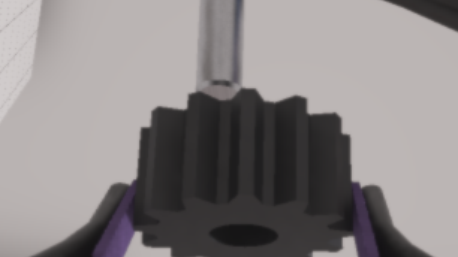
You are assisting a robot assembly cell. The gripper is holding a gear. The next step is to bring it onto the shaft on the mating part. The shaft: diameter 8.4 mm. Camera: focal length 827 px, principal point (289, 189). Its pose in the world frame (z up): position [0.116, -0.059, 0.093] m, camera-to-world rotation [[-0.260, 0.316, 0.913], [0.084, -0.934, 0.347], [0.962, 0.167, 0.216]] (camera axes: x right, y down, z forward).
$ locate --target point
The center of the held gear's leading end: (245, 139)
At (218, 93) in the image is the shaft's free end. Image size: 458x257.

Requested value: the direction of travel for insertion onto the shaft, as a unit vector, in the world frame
[0.00, 1.00, -0.08]
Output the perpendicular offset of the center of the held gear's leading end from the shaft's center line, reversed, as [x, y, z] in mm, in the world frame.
[12.0, -0.2, -2.7]
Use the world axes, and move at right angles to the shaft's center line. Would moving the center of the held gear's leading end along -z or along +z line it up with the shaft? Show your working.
Move right ≈ -4.8 mm, along [-0.18, 0.08, 0.98]
Move to the far side ≈ 11.3 mm, along [0.98, 0.01, 0.18]
z: -4.8 × 0.98 + 11.3 × 0.18 = -2.7 mm
Answer: -z
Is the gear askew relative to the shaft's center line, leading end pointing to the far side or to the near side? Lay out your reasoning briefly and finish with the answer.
If it were straight, the gear would be seen about 67° from end-on
It's seen about 64° from end-on
Its back end leans 67 - 64 = 3° to the near side, so its leading end points to the far side
Answer: far side
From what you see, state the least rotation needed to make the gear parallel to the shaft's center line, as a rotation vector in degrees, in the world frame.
[-1, 0, 3]
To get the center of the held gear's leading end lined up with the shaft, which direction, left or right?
left
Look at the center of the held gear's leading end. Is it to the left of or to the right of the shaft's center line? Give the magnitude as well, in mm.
4.8 mm right
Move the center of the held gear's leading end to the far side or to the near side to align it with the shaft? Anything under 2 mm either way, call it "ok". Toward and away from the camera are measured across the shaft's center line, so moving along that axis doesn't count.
far side
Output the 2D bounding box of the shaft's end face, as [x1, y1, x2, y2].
[199, 85, 238, 102]
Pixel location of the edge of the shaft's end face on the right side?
(238, 94)
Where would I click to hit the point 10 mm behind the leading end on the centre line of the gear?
(244, 196)
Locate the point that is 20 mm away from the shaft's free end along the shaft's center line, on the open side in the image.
(215, 199)
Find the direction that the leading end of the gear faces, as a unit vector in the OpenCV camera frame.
[0.00, -0.92, 0.38]
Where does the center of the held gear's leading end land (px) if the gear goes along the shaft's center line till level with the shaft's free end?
(247, 65)
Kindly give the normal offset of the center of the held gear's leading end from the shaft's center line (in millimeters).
12.3
